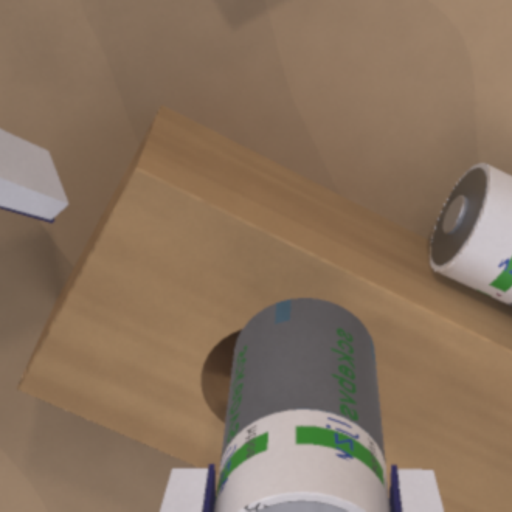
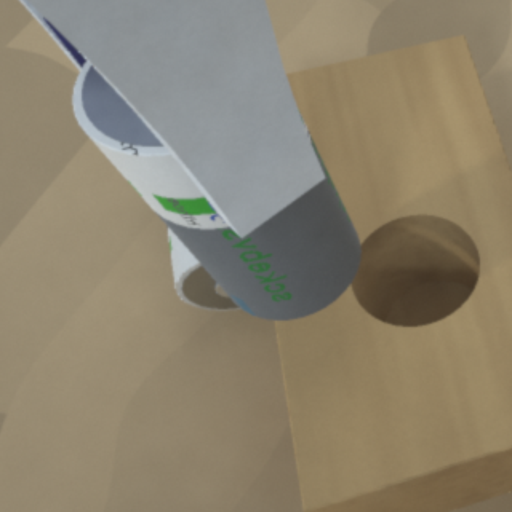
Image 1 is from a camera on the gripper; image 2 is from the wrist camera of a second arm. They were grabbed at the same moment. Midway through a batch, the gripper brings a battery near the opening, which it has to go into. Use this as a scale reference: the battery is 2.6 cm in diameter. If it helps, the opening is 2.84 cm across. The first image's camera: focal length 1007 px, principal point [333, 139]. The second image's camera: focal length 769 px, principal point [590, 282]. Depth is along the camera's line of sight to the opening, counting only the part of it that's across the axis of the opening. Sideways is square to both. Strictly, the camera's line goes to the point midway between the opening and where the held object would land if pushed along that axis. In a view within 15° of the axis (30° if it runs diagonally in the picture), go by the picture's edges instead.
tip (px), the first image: [304, 357]
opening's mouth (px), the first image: [268, 382]
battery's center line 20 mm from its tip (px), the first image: [303, 427]
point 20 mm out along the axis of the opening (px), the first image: [264, 445]
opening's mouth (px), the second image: [415, 268]
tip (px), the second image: [293, 260]
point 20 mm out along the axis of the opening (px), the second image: [397, 219]
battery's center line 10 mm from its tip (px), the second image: [275, 233]
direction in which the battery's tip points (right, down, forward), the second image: [-0.02, 0.47, 0.88]
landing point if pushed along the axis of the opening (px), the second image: [322, 304]
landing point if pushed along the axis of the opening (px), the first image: [305, 301]
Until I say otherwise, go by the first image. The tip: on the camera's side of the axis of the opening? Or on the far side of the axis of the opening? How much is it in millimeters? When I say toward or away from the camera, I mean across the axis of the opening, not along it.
19.9 mm to the camera's side
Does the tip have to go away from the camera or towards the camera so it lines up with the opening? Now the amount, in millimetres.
19.9 mm away
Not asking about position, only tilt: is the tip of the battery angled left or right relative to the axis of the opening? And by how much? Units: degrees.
0.0 degrees
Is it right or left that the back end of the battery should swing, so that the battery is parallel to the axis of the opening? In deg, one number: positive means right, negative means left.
0.0
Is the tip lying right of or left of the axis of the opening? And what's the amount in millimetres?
6.9 mm right
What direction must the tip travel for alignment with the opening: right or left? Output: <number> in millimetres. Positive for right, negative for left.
-6.9
